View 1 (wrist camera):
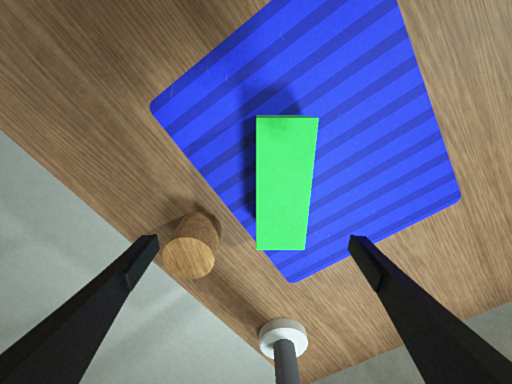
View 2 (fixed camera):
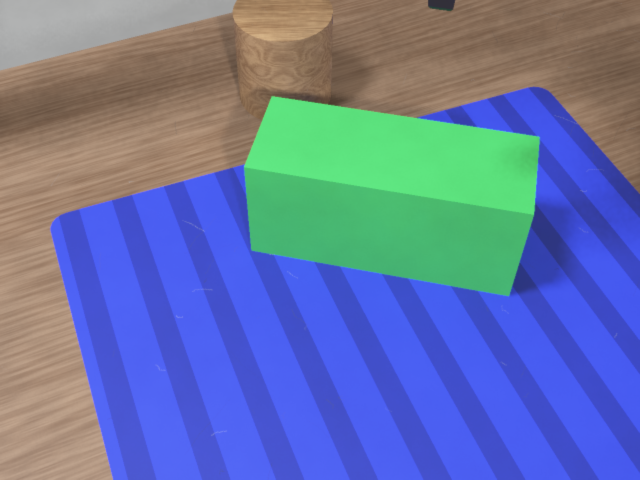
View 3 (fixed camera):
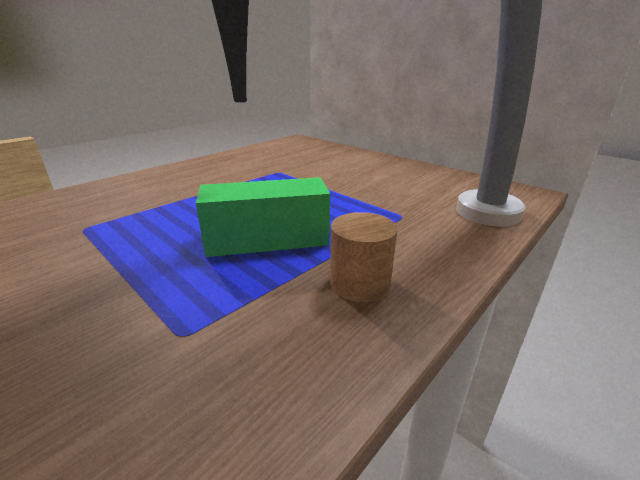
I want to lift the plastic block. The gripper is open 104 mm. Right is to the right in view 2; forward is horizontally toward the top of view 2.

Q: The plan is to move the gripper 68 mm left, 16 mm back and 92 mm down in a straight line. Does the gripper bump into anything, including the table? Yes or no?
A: No
